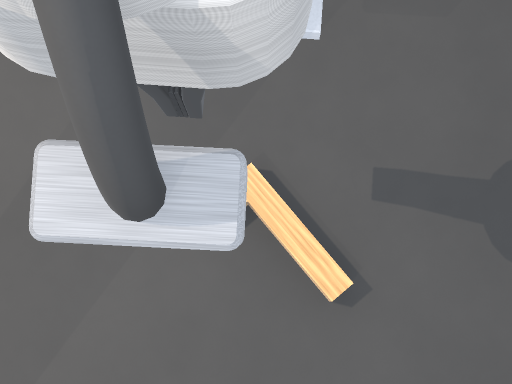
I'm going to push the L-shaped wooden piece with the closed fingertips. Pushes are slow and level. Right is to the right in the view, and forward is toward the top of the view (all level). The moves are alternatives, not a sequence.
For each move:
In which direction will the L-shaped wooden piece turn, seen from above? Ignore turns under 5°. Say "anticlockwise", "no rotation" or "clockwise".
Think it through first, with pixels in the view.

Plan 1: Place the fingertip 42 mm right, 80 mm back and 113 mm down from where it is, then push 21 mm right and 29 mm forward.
Center of mass: [270, 226]
Path: [275, 282] to [309, 233]
Looking along the push, its line passes 22 mm right of the center of mass.
Pushing on the right turns it counterclockwise.
Answer: anticlockwise

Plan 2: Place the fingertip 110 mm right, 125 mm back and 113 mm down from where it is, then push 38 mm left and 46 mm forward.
Center of mass: [270, 226]
Path: [391, 359] to [325, 281]
Looking along the push, its line passes 4 mm right of the center of mass.
That leaves almost no lever to turn it.
Answer: no rotation

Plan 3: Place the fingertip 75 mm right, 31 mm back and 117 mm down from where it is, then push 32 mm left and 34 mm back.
Center of mass: [270, 226]
Path: [327, 204] to [276, 258]
Looking along the push, its line passes 16 mm left of the center of mass.
Pushing on the left turns it clockwise.
Answer: clockwise

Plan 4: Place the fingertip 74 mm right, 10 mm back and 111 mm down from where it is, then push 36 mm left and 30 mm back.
Center of mass: [270, 226]
Path: [326, 169] to [268, 217]
Looking along the push, its line passes 5 mm right of the center of mass.
Pushing on the right turns it counterclockwise.
Answer: anticlockwise

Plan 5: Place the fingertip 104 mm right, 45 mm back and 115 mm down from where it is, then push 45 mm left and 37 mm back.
Center of mass: [270, 226]
Path: [375, 224] to [303, 286]
Looking along the push, its line passes 41 mm left of the center of mass.
Pushing on the left turns it clockwise.
Answer: clockwise

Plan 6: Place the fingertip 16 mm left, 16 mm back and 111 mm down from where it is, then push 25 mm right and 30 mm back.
Center of mass: [270, 226]
Path: [180, 178] to [221, 227]
Looking along the push, its line passes 24 mm right of the center of mass.
Pushing on the right turns it counterclockwise.
Answer: anticlockwise
